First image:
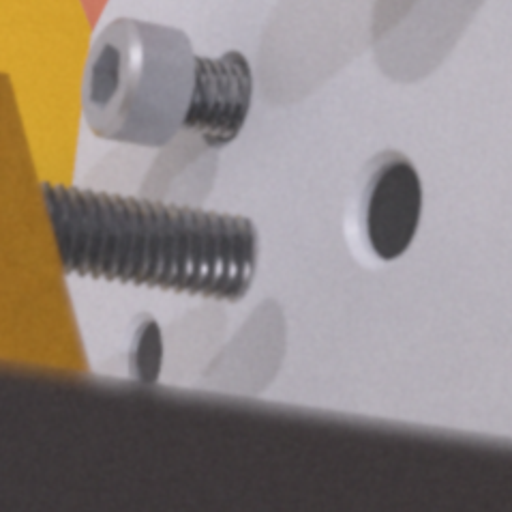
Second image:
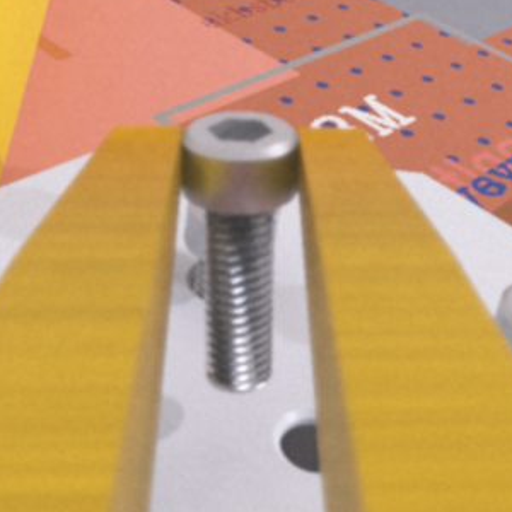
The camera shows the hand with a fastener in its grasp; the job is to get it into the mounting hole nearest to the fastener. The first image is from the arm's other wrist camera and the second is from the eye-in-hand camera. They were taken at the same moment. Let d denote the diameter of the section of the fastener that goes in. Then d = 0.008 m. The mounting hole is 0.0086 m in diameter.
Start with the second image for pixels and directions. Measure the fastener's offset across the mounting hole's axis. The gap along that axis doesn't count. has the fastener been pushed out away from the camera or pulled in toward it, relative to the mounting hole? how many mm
pushed out away from the camera, 0.7 mm

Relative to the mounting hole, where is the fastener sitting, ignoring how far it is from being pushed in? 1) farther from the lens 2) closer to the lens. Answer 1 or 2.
1

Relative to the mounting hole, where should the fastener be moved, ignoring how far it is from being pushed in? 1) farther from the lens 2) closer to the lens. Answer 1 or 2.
2

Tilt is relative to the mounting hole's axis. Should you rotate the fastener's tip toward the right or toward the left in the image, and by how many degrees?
Toward the left, 8.0°

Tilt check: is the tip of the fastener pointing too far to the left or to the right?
right

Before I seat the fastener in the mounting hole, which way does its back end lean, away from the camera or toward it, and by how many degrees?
Away from the camera, by 8.4 degrees.

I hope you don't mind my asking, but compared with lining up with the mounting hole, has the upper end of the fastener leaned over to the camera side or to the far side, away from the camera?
Far side

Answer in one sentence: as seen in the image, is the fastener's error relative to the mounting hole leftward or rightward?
Its error is leftward.

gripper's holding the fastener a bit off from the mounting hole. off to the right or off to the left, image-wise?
to the left

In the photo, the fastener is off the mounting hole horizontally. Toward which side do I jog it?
The right side
